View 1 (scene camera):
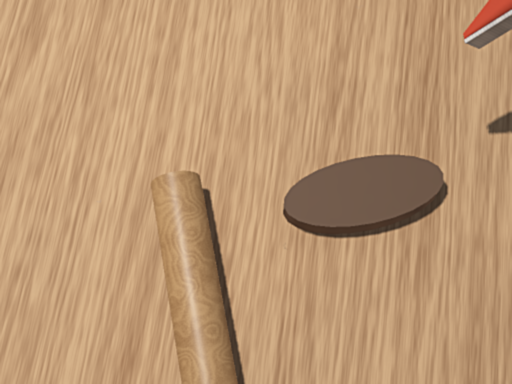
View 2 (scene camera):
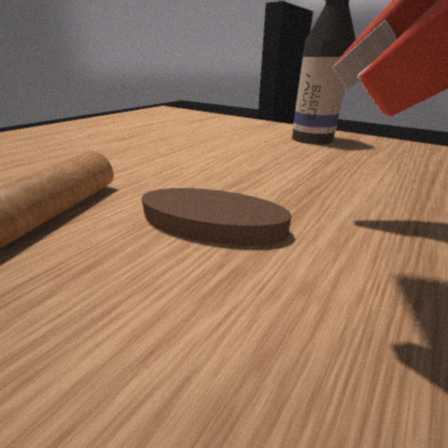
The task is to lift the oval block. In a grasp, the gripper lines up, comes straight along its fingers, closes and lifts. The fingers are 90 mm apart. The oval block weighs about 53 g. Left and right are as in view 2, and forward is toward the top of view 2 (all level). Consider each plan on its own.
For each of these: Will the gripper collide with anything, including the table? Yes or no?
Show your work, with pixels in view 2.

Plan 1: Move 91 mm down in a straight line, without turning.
Path of the gripper's tip: (350, 85) to (314, 237)
Height above the table: 90 mm to -1 mm
After 85 mm, a finger hits the table at (329, 289).
Answer: Yes

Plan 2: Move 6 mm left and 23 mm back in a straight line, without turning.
Path of the gripper's tip: (350, 85) to (358, 90)
Height above the table: 90 mm to 90 mm
Nothing is in the way.
Answer: No

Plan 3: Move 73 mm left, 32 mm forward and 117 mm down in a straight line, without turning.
Path of the gripper's tip: (350, 85) to (209, 240)
Height above the table: 90 mm to -27 mm
After 103 mm, a finger hits the table at (227, 259).
Answer: Yes
